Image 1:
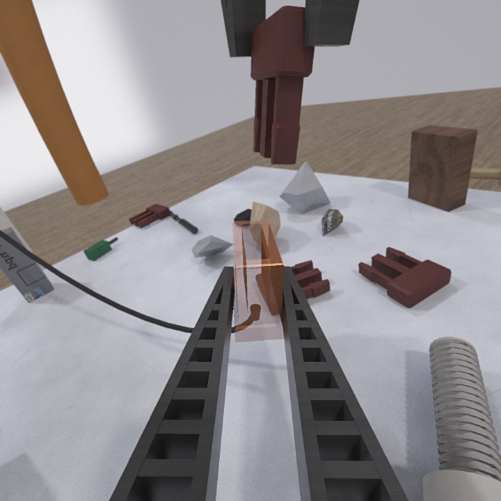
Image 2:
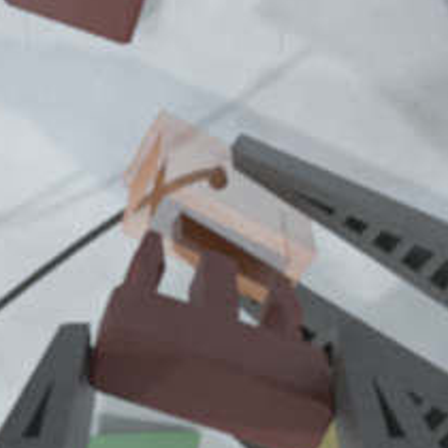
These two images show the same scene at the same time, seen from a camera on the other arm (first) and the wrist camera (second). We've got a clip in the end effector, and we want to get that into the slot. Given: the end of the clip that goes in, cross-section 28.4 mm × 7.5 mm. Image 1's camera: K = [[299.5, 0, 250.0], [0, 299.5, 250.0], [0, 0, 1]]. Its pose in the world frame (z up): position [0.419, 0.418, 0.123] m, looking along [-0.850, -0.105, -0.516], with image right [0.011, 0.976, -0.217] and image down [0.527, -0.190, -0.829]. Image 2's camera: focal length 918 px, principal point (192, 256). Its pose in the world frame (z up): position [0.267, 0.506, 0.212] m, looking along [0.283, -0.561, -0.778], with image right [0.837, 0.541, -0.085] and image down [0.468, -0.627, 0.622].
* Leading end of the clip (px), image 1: (272, 157)
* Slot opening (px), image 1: (254, 239)
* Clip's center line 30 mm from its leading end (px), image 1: (278, 53)
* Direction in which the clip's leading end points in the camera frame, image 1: [-0.03, 0.89, 0.45]
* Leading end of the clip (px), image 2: (212, 272)
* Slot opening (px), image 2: (219, 244)
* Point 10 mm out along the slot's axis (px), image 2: (220, 268)
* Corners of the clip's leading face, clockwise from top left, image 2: (147, 227), (291, 278), (274, 315), (132, 266)
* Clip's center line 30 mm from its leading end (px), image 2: (212, 365)
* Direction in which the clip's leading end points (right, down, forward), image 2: [0.02, -0.41, 0.91]
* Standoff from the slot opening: 28 mm
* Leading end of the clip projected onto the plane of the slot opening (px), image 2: (211, 202)
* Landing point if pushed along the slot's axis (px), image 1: (271, 231)
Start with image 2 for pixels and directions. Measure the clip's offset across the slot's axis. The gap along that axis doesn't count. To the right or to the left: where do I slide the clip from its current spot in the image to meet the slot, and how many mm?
To the right, 2 mm
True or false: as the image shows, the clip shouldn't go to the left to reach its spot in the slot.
True
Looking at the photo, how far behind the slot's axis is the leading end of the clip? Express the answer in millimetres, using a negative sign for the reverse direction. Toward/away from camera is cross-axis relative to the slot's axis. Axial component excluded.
-9
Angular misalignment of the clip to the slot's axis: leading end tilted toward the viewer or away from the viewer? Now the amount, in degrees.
Away, 3°
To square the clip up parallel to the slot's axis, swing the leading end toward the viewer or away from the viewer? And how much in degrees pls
Toward, 3°
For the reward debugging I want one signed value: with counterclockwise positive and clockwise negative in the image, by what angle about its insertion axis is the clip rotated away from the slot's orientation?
9°
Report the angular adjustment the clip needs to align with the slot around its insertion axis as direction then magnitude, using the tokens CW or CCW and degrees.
CW 9
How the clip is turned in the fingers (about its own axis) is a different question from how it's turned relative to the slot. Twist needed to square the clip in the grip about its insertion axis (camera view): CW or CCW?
CCW
